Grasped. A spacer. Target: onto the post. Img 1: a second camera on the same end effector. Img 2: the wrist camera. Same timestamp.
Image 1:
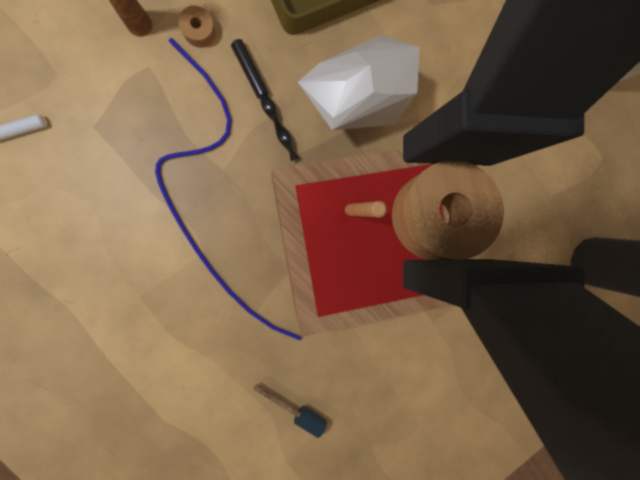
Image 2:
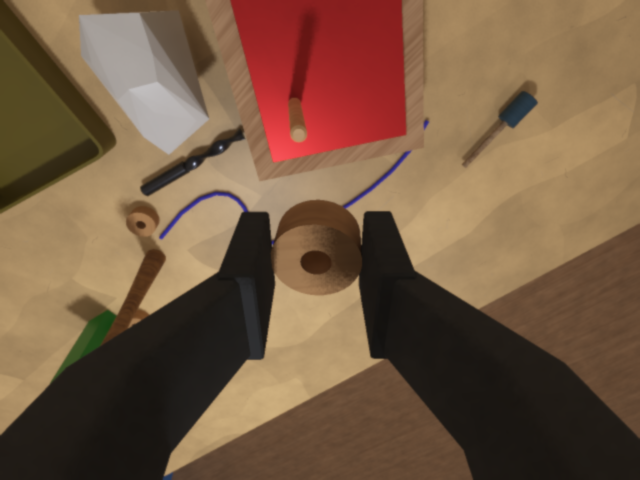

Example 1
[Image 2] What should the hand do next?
Swing the spacer's tail end 9 deg right and 2 deg towards the camera, pivoting on its leading end. Move the spacer 2 mm left and 8 mm towards the camera. Then slide it straight on.
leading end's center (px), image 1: x=434, y=216
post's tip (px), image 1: x=379, y=209
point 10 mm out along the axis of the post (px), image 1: x=386, y=209
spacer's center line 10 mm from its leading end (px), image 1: x=451, y=211
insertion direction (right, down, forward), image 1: [-0.14, -0.08, 0.99]
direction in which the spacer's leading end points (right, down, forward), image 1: [-0.09, 0.07, 0.99]
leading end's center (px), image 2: x=318, y=235
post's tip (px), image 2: x=298, y=134
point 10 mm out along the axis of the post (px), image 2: x=299, y=141
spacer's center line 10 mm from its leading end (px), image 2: x=316, y=256
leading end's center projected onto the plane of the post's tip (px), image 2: x=304, y=151
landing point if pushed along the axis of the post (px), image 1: x=363, y=214
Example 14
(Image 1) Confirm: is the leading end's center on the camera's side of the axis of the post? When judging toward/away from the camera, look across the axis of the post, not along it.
yes
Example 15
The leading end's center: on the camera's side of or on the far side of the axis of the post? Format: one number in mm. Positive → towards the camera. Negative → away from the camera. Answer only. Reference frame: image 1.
8
